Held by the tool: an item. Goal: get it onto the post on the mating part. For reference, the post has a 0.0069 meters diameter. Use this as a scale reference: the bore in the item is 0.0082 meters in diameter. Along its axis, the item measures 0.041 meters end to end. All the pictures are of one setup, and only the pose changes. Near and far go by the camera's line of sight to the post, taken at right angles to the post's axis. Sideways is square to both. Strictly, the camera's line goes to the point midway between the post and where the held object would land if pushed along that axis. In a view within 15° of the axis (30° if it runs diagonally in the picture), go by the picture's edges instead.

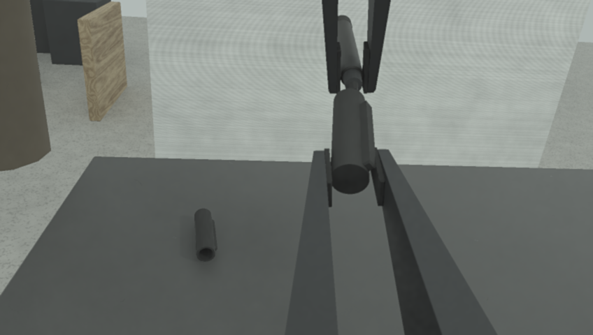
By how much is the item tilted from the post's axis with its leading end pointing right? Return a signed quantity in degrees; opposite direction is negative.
5
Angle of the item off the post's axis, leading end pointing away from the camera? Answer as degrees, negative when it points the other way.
-4
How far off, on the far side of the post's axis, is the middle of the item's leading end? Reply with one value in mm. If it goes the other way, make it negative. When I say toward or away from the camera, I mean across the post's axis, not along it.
-1

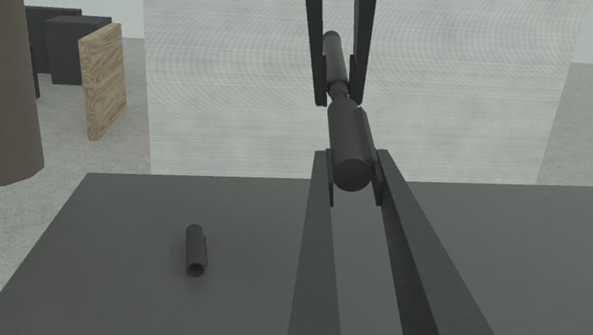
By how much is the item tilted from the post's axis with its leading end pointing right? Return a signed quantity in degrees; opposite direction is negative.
0
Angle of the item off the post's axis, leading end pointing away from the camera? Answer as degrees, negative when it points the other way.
0
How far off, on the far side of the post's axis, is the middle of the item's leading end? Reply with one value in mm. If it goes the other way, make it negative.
0

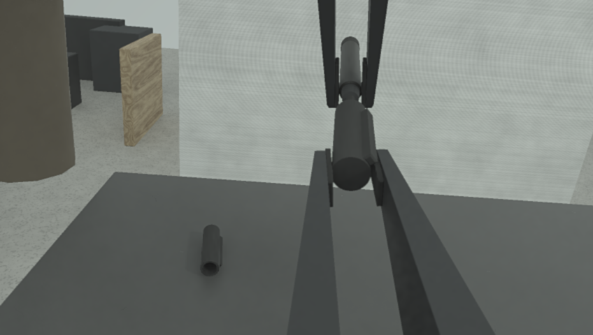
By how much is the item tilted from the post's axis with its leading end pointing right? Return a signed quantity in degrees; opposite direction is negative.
0
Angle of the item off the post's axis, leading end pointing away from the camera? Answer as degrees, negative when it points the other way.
0
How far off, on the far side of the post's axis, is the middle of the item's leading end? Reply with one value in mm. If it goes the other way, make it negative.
0

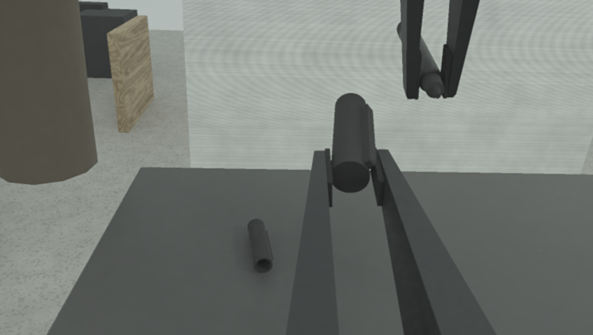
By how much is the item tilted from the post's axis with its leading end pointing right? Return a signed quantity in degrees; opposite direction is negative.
3
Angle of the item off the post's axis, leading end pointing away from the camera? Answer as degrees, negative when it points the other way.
-1

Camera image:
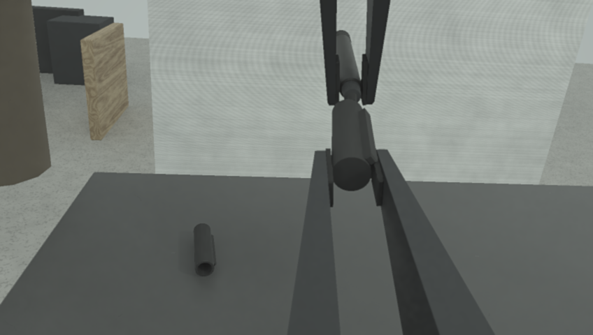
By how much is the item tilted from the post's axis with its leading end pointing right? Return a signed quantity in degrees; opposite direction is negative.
2
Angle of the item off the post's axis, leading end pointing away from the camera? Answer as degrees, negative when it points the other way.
2
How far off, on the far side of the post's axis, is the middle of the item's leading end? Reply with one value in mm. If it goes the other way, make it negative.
0

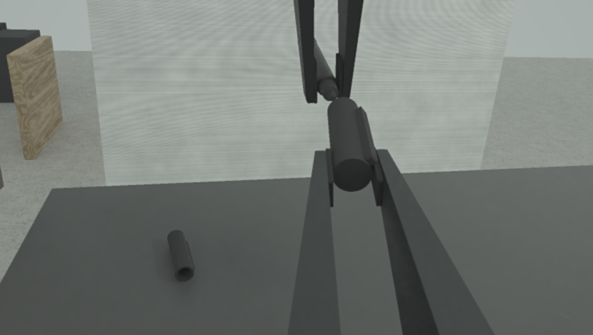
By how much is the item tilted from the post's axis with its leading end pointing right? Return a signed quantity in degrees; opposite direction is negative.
7
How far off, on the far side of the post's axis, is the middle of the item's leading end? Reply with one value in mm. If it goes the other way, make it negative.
-3

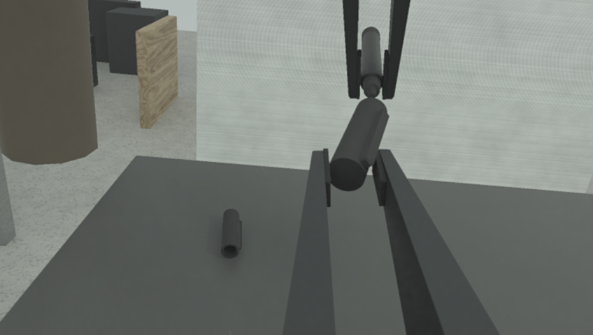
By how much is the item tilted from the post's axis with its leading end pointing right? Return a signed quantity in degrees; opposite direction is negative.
10
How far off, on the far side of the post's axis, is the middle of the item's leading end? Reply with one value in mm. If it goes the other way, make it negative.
-1

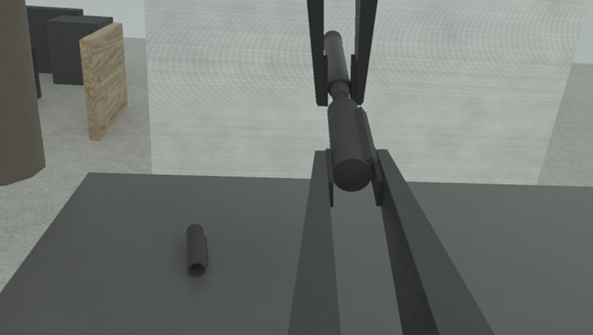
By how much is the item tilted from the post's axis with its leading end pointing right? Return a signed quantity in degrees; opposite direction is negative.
0
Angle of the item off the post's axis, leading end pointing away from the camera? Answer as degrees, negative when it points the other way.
0
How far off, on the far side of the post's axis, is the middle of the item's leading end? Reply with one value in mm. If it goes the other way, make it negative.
0
